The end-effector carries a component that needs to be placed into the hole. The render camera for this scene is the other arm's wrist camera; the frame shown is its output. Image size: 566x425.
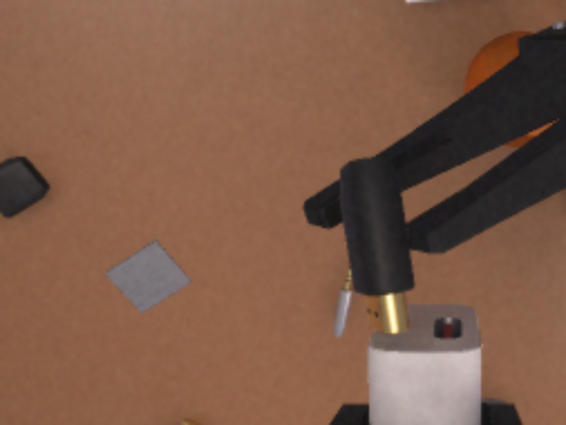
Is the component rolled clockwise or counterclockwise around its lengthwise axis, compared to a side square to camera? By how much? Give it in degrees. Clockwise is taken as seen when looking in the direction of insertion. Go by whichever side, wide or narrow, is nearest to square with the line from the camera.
11 deg counterclockwise
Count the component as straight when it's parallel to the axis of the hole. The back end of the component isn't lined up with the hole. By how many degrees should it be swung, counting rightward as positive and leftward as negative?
+8°
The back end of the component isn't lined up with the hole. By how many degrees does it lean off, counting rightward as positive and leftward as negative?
-8°
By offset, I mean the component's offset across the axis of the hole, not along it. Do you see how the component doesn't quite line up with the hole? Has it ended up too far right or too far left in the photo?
It's ended up too far left.
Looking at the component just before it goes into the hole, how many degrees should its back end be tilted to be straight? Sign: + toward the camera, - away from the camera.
+6°
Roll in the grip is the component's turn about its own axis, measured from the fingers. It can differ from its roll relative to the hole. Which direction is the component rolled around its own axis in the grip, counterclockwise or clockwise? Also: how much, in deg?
29 deg clockwise
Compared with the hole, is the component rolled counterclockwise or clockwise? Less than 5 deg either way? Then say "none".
counterclockwise
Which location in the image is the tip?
[389, 328]
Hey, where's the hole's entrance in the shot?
[447, 327]
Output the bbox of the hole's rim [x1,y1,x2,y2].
[433, 317, 462, 338]
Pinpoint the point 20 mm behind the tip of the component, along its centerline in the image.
[374, 233]
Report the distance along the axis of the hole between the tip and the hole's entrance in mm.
1.5 mm
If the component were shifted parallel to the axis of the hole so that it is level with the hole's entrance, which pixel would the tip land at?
[389, 335]
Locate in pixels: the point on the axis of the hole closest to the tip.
[447, 321]
